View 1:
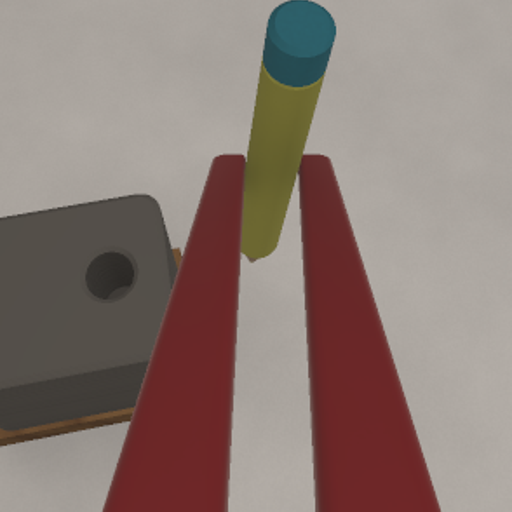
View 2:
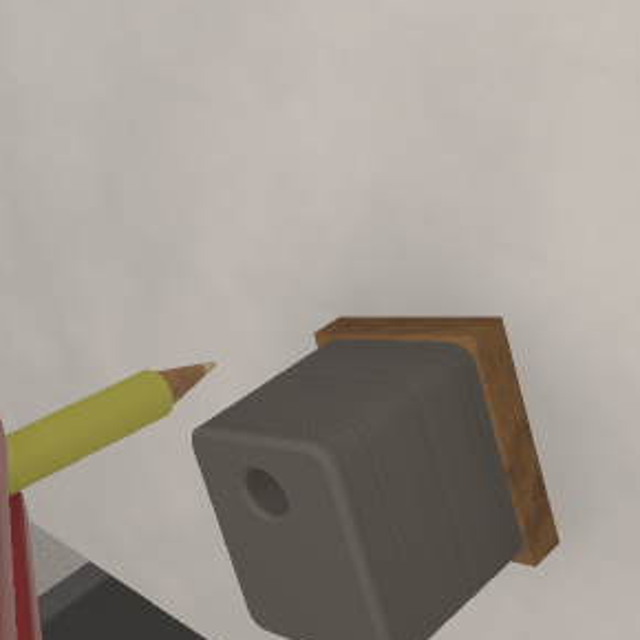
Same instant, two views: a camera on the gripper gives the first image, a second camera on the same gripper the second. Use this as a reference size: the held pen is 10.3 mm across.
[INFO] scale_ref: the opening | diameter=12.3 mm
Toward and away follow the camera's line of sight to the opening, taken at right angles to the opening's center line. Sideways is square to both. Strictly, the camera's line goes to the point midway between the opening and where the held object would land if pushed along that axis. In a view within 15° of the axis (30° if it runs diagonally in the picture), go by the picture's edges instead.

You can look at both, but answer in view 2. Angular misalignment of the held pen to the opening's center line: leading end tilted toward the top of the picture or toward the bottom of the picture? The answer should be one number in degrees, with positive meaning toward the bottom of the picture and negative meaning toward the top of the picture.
4.0
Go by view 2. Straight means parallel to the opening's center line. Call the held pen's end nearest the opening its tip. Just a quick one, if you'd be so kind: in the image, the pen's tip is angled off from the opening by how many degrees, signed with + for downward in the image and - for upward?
+4.0°
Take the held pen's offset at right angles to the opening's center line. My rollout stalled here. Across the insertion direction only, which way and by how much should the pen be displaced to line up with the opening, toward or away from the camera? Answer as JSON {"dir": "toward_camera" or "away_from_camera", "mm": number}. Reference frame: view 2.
{"dir": "away_from_camera", "mm": 21.7}
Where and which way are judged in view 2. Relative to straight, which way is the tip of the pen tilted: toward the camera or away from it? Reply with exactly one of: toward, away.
away
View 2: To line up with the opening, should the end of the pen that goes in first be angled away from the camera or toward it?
toward
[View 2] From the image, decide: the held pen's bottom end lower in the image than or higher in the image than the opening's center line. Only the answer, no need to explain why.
Higher
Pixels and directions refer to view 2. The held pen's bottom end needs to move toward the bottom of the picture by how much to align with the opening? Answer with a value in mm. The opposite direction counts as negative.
29.0
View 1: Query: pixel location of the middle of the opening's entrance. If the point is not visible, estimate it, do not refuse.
(109, 273)
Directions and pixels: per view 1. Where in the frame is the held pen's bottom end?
(251, 261)
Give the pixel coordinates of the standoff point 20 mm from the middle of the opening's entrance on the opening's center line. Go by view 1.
(95, 247)
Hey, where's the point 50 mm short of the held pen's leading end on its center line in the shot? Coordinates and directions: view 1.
(268, 180)
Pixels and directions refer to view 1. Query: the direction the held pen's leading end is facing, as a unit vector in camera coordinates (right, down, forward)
[-0.09, 0.53, 0.84]
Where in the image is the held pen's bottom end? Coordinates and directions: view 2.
(214, 363)
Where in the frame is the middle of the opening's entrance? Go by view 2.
(263, 495)
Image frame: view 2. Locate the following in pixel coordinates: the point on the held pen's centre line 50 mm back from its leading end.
(26, 456)
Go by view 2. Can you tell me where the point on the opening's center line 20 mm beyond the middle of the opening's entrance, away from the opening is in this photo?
(202, 540)
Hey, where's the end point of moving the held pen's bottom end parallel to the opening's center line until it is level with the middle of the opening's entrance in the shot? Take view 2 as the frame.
(233, 352)
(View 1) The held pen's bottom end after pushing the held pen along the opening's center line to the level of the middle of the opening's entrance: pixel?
(252, 268)
